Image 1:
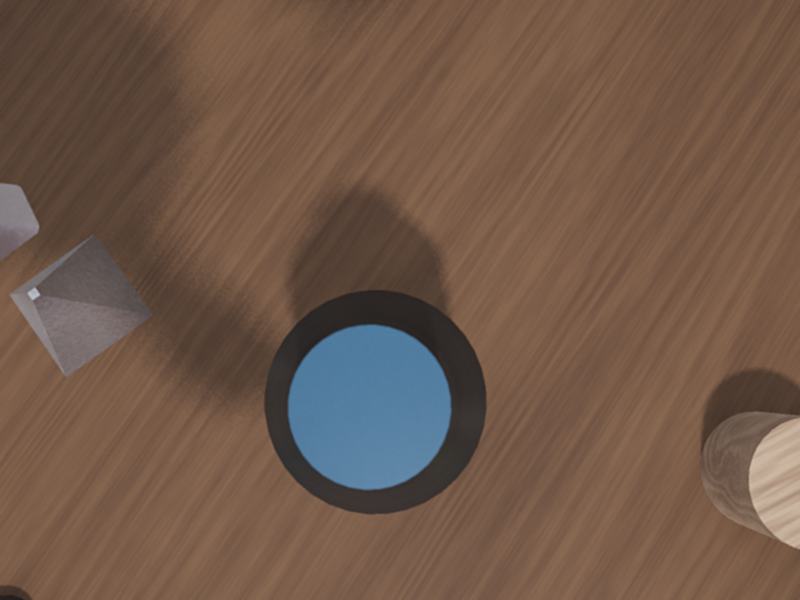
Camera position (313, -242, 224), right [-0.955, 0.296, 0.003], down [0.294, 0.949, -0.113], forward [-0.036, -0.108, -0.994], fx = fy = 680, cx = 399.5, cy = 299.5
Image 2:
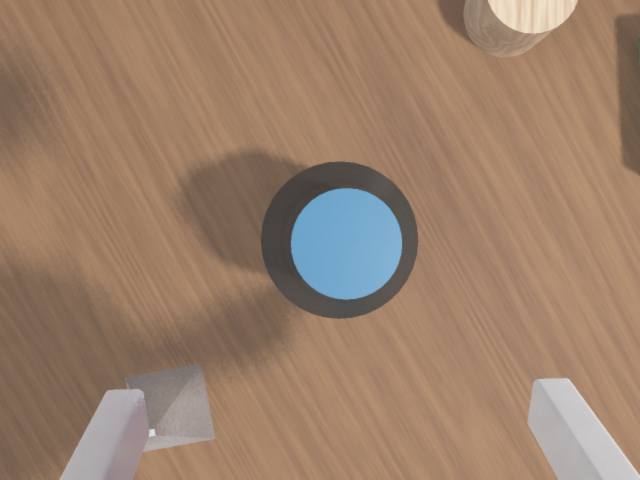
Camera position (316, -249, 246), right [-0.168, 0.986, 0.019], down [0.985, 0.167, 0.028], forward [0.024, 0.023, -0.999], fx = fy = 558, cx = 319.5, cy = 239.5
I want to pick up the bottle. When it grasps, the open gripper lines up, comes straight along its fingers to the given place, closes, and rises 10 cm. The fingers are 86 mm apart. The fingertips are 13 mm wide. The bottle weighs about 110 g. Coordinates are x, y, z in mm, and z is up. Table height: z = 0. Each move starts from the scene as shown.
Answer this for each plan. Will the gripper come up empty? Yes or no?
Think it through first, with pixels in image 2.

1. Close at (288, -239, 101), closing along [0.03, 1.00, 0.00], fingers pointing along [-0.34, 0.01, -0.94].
Open fingertips: (202, 91) and (528, 157)
Their height above the table: 101 mm
Way in: clear.
Between the pads: nothing. They close 8 mm to the side of it.
Answer: Yes

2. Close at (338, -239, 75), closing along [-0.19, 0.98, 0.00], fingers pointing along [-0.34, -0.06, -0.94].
Open fingertips: (189, 305) and (469, 299)
Their height above the table: 75 mm
Way in: clear.
The fingers overlap it by 8 mm from their tips.
They meet a corner or a slope.
That's too steep for friction to hold.
Answer: Yes

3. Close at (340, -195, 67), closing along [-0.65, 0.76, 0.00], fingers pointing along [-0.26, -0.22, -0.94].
Open fingertips: (349, 395) and (578, 258)
Their height above the table: 67 mm
Way in: clear.
Between the pads: nothing. They close 17 mm to the side of it.
Answer: Yes

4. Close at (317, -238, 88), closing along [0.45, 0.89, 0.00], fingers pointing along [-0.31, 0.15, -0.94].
Open fingertips: (222, 144) and (468, 324)
Their height above the table: 88 mm
Way in: clear.
The fingers overlap it by 21 mm from their tips.
Width at the pads: 27 mm
Once gripped, the pads press on it head-on.
Weight: about 110 g
Center of mass: (335, 238)
The pads can hold that.
Answer: No

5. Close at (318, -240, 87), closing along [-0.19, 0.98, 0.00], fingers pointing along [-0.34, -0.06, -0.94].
Open fingertips: (186, 241) and (489, 236)
Their height above the table: 87 mm
Way in: clear.
The fingers overlap it by 21 mm from their tips.
Width at the pads: 28 mm
Once gripped, the pads press on it head-on.
Weight: about 110 g
Center of mass: (335, 238)
The pads can hold that.
Answer: No
